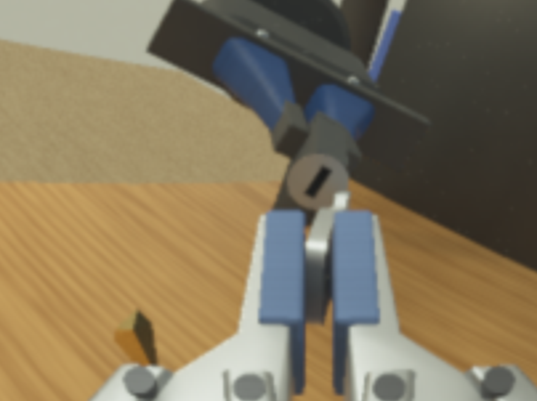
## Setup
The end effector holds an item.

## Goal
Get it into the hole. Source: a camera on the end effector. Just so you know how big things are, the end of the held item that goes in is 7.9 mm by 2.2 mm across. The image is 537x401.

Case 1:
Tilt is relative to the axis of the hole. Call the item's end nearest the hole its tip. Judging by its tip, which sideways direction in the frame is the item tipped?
Right
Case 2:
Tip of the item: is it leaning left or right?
Right.
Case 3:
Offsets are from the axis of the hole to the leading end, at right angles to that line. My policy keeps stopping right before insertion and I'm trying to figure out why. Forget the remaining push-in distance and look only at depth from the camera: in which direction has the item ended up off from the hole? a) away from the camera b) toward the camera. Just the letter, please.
a
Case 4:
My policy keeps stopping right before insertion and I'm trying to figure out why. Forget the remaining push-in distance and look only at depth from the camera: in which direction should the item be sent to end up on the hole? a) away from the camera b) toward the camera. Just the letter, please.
b
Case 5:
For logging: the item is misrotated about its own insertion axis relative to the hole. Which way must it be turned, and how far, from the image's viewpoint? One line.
clockwise 29 degrees
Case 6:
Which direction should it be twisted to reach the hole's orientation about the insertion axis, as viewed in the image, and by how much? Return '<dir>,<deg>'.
clockwise,29
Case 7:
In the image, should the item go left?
Yes
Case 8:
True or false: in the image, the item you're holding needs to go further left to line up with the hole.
True
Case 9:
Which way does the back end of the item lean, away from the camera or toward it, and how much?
Toward the camera, 2 degrees.
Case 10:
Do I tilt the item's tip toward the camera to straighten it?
Yes.
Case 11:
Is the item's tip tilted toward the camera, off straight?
No.
